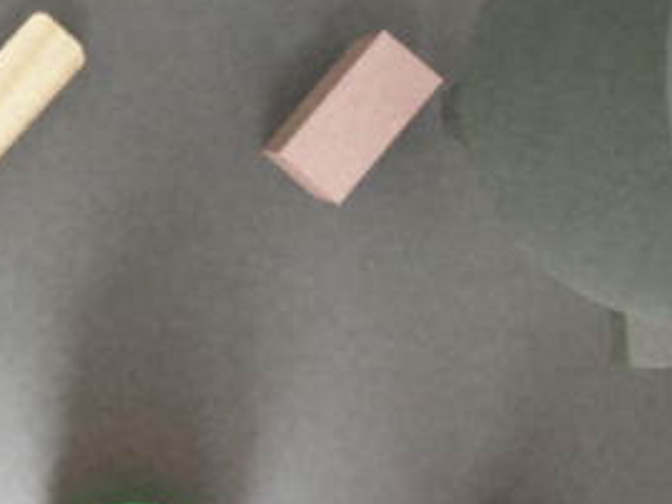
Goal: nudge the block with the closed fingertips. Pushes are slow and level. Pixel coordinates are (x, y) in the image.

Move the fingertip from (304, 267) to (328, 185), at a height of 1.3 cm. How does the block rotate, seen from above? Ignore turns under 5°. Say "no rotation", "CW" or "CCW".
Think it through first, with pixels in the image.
In the image, it goes mostly up.
The center of mass is at (347, 117).
The push's line passes through the center of mass.
Pushing up, through the center of mass, slides it with almost no turn.
Answer: no rotation
